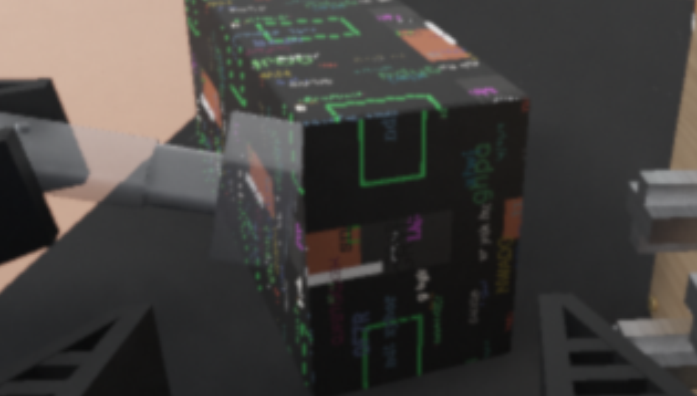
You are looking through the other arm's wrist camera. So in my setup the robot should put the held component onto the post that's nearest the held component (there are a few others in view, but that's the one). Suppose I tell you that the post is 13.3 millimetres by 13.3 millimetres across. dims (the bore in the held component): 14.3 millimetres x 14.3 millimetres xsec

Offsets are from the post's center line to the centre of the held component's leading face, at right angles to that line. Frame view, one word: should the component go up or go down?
down
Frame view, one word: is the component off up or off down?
up
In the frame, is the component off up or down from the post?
up
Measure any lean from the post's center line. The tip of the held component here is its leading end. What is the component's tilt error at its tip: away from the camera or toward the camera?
The tip is off by 6° away from the camera.
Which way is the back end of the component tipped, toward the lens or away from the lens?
Toward the lens
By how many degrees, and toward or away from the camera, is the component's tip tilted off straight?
6 degrees, away from the camera.
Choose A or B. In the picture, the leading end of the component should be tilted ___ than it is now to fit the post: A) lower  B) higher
B
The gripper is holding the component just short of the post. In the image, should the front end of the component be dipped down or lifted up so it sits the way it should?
up
